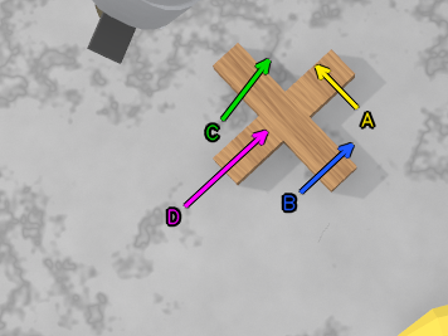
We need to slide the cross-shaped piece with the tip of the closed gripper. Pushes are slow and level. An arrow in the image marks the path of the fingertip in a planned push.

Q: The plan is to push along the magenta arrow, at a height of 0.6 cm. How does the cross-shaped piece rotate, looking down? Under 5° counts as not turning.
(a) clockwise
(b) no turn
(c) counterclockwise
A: b
